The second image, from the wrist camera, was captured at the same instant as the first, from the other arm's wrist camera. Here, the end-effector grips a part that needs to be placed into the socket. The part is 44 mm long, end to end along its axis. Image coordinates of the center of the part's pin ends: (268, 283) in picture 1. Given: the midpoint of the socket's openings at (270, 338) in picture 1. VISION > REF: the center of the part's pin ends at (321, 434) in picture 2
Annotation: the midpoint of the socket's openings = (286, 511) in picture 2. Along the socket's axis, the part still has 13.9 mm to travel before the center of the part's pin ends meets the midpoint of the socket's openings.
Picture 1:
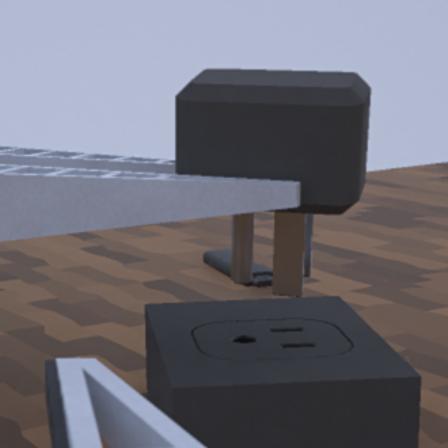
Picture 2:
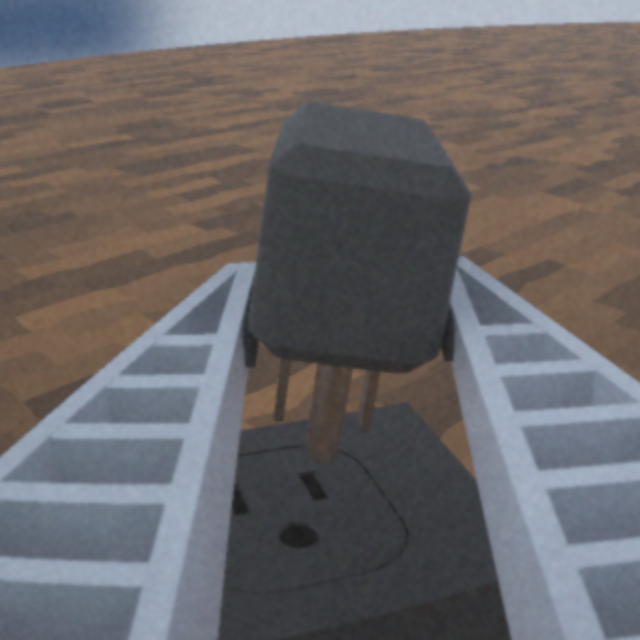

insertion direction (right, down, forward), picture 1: [0.03, 0.96, 0.27]
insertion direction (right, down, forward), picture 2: [-0.07, 0.94, 0.33]
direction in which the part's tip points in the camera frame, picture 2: [-0.18, 0.94, 0.27]
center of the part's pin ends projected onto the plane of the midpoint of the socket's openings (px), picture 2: (320, 511)

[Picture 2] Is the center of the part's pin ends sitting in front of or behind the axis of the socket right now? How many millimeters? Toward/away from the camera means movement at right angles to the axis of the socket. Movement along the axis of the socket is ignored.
behind, 0.2 mm

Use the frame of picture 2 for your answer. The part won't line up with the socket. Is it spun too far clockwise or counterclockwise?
It's spun 20.1° too far clockwise.

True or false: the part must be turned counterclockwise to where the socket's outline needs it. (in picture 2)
True
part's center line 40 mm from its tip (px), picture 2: (364, 163)

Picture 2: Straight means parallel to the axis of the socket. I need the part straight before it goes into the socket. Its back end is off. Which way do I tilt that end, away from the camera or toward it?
Toward the camera.
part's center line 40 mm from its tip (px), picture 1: (273, 99)

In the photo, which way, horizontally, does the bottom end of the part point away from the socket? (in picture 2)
Left
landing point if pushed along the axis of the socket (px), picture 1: (267, 344)

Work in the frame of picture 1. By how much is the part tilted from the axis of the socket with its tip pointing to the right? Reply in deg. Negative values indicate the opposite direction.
-1.1

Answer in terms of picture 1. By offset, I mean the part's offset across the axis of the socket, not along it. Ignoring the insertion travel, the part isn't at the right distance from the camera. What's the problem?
It's too close to the camera.

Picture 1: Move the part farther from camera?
Yes

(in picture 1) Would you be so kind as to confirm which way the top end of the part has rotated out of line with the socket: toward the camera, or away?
Toward

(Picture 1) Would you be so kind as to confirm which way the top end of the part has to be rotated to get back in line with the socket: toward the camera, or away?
Away
